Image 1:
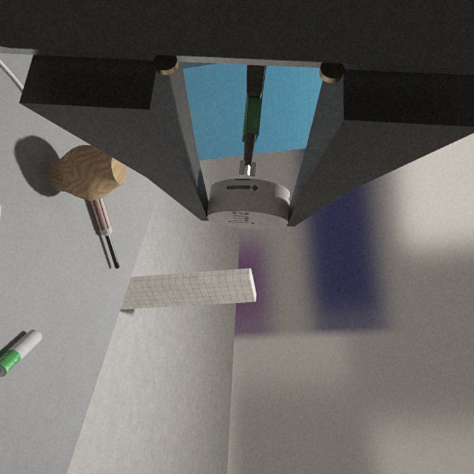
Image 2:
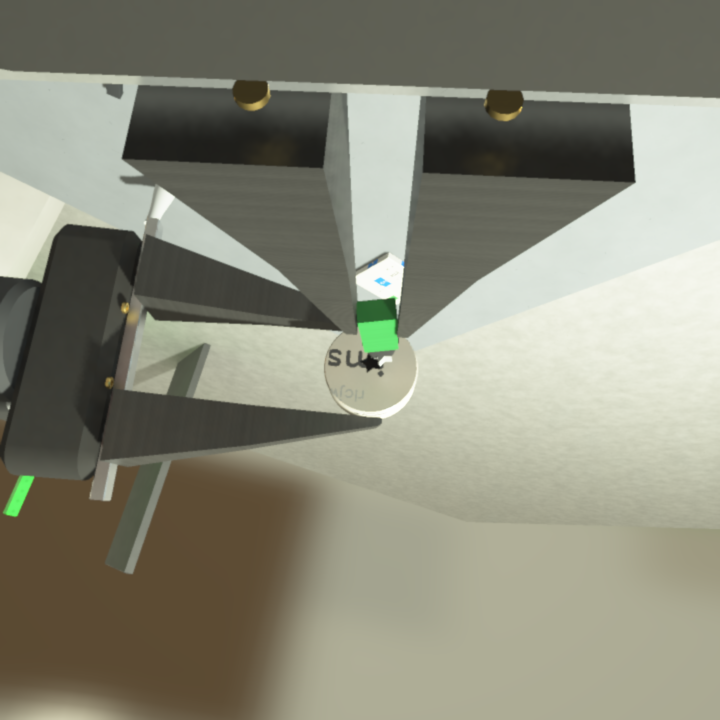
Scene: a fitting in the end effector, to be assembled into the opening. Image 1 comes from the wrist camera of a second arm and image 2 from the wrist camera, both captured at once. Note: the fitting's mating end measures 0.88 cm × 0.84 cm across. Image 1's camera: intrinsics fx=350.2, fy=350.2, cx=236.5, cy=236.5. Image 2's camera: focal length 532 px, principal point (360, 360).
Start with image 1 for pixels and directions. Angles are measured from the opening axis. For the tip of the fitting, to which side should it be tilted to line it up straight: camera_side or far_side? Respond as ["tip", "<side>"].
["tip", "camera_side"]

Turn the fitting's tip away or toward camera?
toward

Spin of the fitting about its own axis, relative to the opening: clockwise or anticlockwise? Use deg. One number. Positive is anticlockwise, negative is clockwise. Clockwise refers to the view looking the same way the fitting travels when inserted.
9

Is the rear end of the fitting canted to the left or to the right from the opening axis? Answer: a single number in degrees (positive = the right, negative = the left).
1

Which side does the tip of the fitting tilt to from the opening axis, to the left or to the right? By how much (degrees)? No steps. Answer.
1° left

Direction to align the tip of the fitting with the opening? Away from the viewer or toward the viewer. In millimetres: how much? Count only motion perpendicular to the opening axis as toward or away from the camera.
4.8 mm toward
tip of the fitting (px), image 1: (246, 176)
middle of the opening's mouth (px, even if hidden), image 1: (245, 190)
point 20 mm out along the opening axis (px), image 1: (248, 154)
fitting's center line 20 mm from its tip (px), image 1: (249, 141)
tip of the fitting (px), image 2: (382, 356)
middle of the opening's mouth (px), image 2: (371, 362)
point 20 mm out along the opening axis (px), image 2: (370, 348)
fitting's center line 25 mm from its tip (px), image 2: (380, 339)
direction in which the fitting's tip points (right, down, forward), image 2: [0.07, 0.25, 0.96]
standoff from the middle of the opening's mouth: 9.6 mm
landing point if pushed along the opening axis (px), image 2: (382, 362)
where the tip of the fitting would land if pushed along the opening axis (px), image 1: (245, 193)

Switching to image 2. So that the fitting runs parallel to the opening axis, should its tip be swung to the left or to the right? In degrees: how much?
3° left

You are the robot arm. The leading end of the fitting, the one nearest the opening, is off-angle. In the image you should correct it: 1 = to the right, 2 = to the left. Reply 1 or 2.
2
